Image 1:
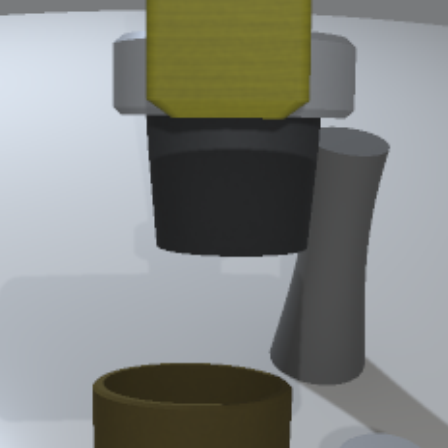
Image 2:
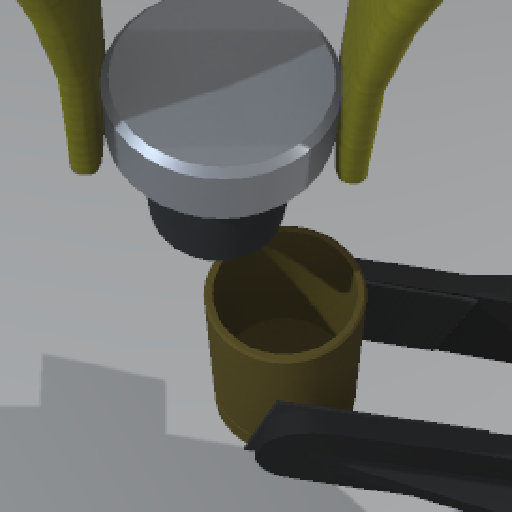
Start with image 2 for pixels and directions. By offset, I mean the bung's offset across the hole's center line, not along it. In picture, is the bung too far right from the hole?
No
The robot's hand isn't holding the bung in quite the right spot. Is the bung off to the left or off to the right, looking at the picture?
It's off to the left.
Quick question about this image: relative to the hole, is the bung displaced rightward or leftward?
It's displaced leftward.
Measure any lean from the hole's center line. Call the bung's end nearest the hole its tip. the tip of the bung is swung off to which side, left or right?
left
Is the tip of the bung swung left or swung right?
It's swung left.
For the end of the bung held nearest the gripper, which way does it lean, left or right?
right
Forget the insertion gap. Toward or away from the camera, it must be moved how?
Toward the camera
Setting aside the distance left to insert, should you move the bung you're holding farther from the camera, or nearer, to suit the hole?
Nearer
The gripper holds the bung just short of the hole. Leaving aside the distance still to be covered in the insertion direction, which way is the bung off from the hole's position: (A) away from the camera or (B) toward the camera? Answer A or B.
A
